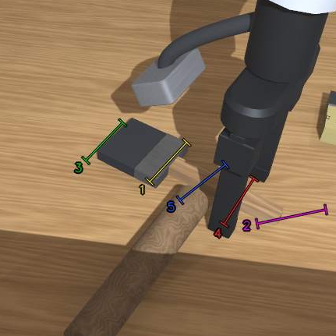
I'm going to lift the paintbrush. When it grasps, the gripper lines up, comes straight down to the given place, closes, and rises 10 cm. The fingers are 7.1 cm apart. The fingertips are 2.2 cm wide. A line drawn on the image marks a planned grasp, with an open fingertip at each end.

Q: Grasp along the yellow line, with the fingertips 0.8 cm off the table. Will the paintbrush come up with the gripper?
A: Yes.
